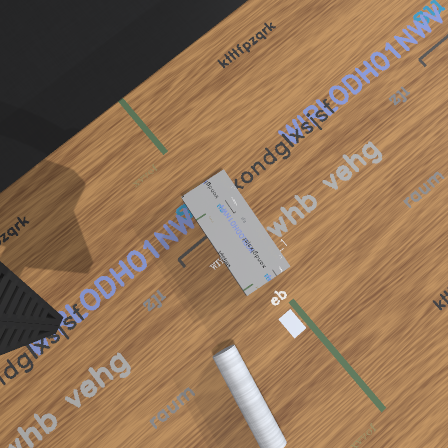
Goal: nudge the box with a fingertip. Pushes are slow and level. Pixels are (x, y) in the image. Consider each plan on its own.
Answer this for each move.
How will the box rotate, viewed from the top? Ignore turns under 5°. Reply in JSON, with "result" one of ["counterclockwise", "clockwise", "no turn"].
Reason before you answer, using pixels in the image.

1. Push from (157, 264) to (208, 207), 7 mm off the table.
Center of mass: (234, 233)
Looking along the push, its line passes 32 mm left of the center of mass.
Pushing on the left turns it clockwise.
Answer: {"result": "clockwise"}

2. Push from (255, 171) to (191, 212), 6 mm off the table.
Center of mass: (234, 233)
Looking along the push, its line passes 36 mm right of the center of mass.
Pushing on the right turns it counterclockwise.
Answer: {"result": "counterclockwise"}

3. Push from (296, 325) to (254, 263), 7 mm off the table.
Center of mass: (234, 233)
The line of the push goes through the center of mass.
That leaves almost no lever to turn it.
Answer: {"result": "no turn"}

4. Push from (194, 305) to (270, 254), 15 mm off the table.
Center of mass: (234, 233)
Looking along the push, its line passes 31 mm right of the center of mass.
Pushing on the right turns it counterclockwise.
Answer: {"result": "counterclockwise"}

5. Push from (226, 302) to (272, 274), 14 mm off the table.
Center of mass: (234, 233)
Looking along the push, its line passes 46 mm right of the center of mass.
Pushing on the right turns it counterclockwise.
Answer: {"result": "counterclockwise"}
